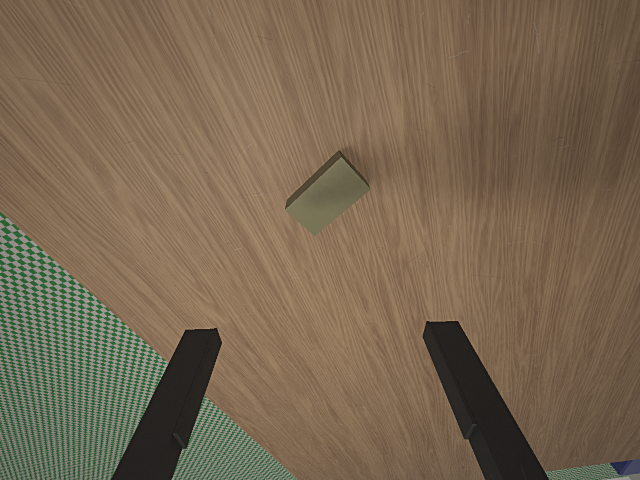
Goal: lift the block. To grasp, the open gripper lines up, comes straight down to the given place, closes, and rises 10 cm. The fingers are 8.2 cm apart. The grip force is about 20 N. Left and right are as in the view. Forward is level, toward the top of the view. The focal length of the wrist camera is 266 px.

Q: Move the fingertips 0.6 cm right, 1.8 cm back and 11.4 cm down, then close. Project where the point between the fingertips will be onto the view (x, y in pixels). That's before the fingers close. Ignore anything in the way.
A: (326, 227)

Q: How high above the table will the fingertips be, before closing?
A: 1.0 cm

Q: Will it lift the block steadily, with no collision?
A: No
